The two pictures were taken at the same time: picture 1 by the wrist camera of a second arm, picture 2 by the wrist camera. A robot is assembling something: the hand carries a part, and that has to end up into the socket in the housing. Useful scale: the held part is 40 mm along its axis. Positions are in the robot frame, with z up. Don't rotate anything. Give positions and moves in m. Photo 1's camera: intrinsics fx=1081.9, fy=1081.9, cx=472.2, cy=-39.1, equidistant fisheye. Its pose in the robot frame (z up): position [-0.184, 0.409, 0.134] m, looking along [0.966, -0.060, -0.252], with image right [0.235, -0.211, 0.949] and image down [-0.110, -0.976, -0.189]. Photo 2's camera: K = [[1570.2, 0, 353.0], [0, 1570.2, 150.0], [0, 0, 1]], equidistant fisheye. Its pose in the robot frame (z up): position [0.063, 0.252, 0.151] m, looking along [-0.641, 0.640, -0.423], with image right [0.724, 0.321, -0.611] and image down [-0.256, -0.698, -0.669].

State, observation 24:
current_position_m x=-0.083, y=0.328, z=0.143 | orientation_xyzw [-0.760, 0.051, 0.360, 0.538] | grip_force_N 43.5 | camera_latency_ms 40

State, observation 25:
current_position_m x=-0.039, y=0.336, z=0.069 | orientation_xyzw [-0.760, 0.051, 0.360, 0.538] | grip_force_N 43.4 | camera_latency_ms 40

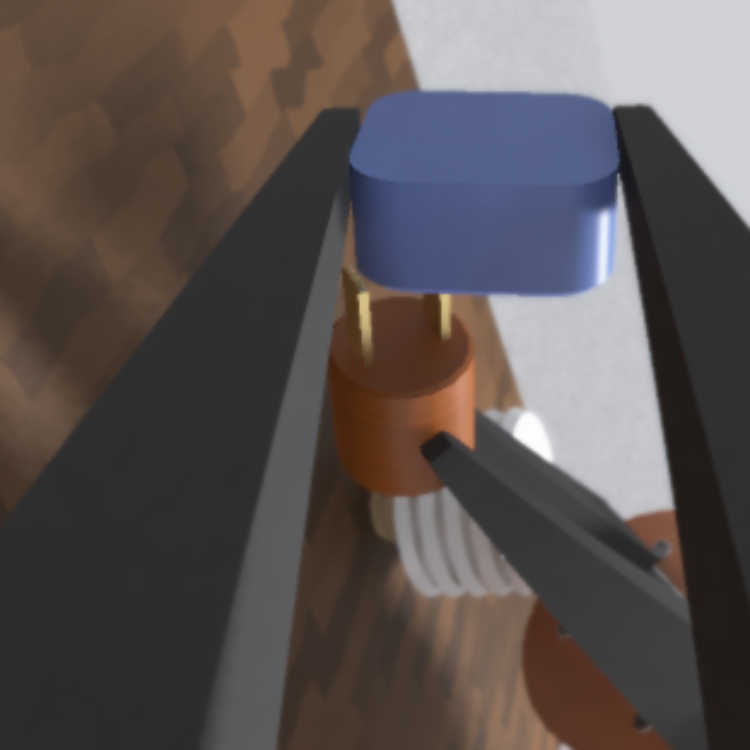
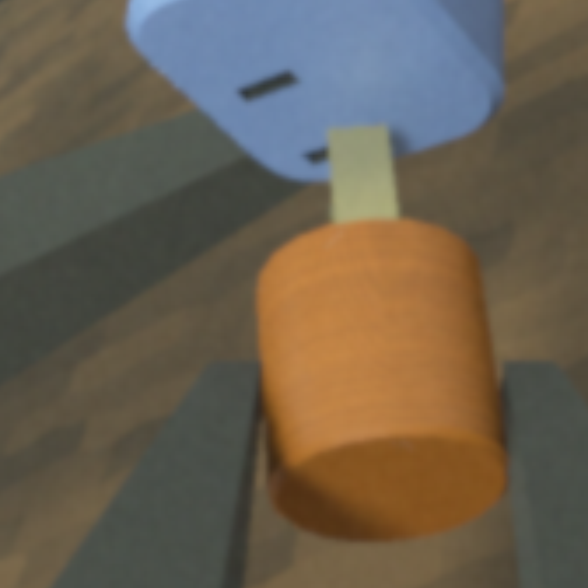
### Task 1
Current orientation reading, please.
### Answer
[-0.760, 0.051, 0.360, 0.538]
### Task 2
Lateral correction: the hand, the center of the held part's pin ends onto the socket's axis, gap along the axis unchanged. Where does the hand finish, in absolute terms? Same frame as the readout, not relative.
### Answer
x=-0.040, y=0.334, z=0.076
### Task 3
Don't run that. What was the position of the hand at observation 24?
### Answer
x=-0.083, y=0.328, z=0.143
